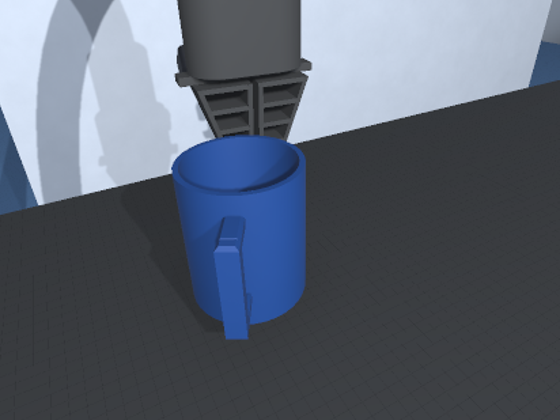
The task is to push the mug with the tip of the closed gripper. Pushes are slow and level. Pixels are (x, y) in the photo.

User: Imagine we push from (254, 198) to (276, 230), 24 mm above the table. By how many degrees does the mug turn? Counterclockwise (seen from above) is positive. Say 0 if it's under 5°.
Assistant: -6
